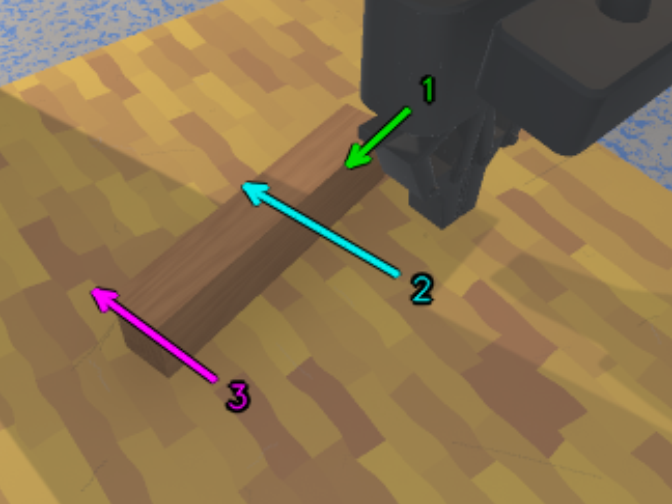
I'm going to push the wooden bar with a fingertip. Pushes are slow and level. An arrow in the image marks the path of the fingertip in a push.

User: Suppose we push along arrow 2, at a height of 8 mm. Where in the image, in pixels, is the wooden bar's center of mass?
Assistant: (265, 228)

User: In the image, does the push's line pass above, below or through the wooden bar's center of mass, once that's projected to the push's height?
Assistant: Above it

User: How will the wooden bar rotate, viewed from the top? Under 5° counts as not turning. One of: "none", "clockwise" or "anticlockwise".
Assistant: anticlockwise
